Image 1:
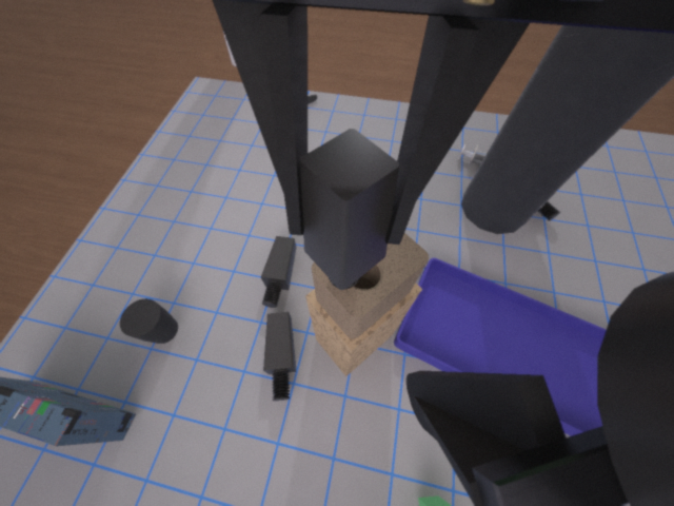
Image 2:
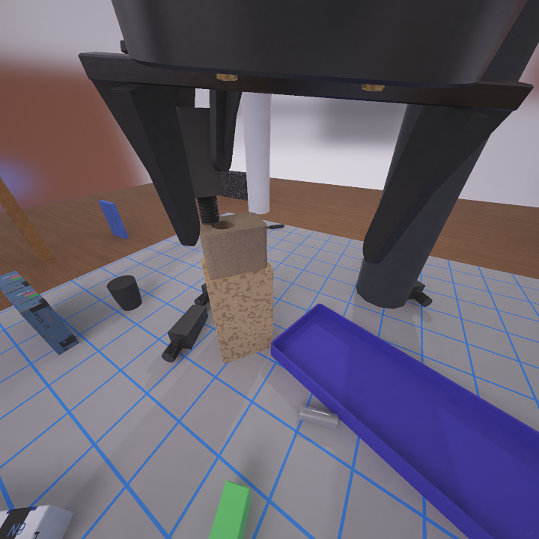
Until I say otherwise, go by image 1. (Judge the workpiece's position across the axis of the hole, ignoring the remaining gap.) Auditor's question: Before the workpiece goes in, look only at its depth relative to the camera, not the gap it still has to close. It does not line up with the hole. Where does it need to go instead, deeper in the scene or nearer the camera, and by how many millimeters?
Deeper in the scene, 3.9 mm
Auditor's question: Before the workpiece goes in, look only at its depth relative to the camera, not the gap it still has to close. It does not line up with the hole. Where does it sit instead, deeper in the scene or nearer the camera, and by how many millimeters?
Nearer the camera, 3.9 mm
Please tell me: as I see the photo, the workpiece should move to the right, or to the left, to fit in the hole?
To the right
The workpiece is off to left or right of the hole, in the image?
Left
